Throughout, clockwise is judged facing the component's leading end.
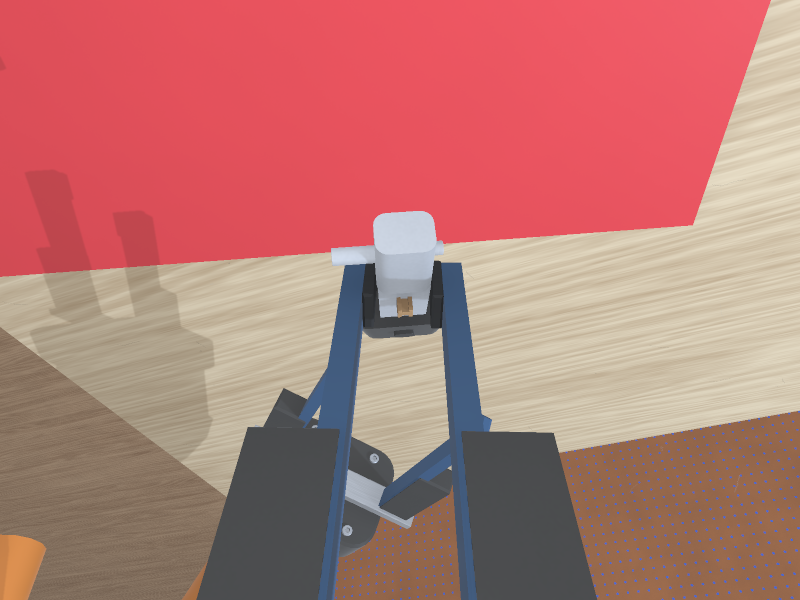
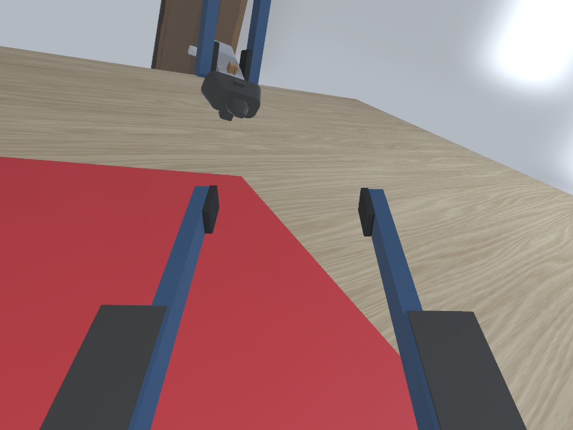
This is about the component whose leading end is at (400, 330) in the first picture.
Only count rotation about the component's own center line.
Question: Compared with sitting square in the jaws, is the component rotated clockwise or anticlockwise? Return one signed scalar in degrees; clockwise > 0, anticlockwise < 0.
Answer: 6

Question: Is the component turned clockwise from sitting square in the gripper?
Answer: Yes

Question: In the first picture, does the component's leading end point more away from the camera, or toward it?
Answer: Away
